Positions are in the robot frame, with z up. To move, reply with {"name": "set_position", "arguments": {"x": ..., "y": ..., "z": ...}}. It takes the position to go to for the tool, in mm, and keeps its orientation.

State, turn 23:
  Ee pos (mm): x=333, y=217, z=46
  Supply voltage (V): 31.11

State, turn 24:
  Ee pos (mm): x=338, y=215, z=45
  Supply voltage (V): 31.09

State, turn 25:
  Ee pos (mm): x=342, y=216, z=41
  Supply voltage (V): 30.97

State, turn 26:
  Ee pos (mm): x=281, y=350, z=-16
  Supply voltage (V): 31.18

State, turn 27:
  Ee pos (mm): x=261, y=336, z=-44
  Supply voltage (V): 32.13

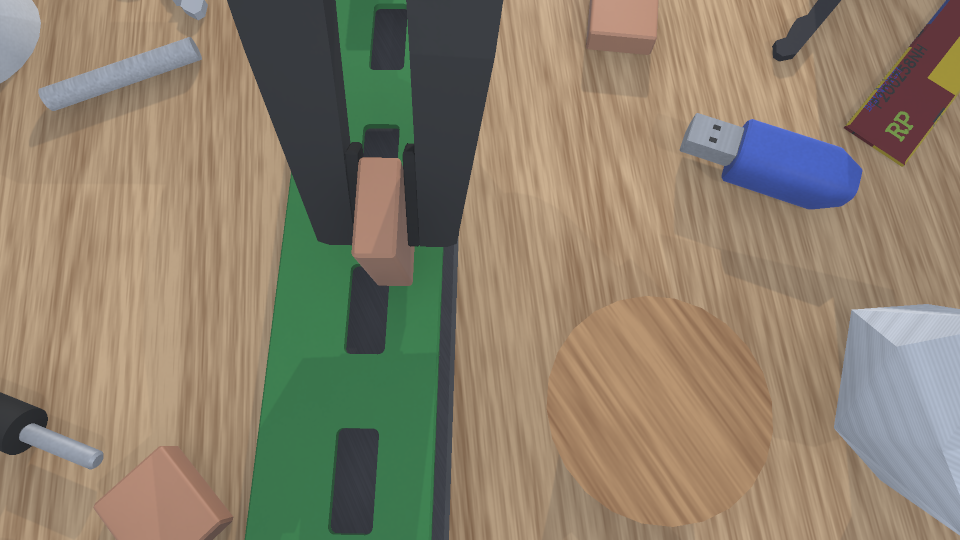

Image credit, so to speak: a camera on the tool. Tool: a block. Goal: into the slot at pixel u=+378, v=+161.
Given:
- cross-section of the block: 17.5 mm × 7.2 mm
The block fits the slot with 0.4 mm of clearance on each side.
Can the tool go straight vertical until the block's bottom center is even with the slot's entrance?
{"name": "set_position", "arguments": {"x": 261, "y": 336, "z": -47}}

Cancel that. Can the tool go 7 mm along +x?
{"name": "set_position", "arguments": {"x": 268, "y": 336, "z": -44}}

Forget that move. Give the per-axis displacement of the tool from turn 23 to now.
x=-72, y=119, z=-90
